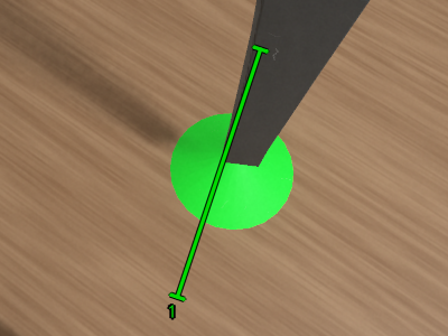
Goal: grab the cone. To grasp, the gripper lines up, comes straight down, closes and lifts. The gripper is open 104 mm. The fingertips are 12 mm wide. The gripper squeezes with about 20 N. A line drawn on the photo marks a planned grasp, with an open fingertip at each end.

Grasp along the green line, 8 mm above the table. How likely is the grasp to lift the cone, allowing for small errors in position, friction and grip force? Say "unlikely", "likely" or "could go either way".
unlikely
